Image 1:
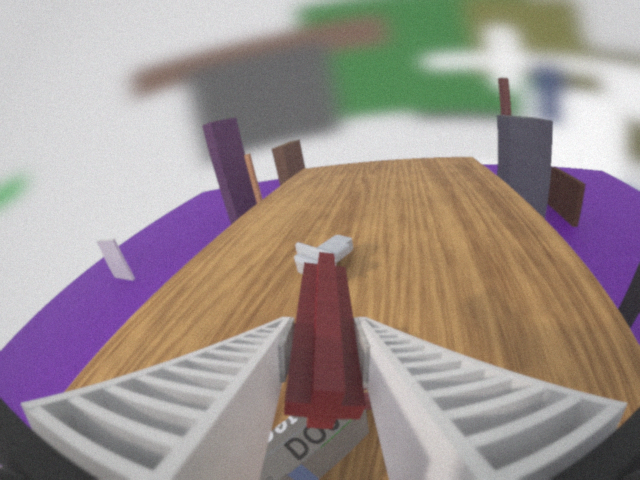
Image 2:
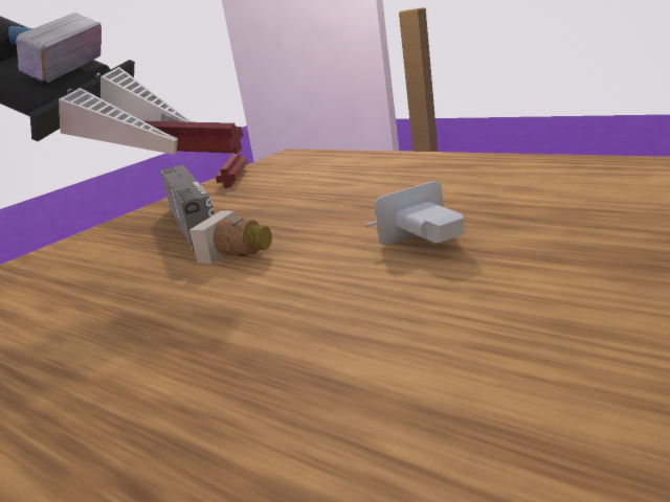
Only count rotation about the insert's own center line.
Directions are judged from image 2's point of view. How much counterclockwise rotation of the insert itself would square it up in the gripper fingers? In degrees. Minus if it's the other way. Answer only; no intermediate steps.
-7

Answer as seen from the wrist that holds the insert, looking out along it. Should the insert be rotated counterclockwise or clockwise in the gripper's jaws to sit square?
counterclockwise

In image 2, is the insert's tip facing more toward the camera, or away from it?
toward
